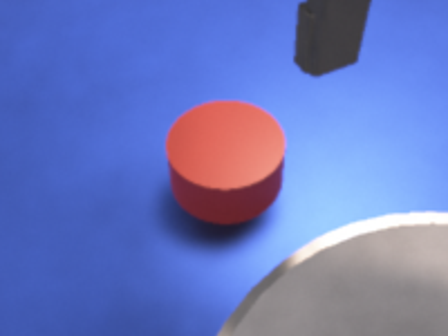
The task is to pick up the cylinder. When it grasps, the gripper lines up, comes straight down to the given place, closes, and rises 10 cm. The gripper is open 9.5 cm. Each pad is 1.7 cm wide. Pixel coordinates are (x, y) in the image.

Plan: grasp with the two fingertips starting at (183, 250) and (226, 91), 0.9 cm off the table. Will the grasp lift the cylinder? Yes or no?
Yes
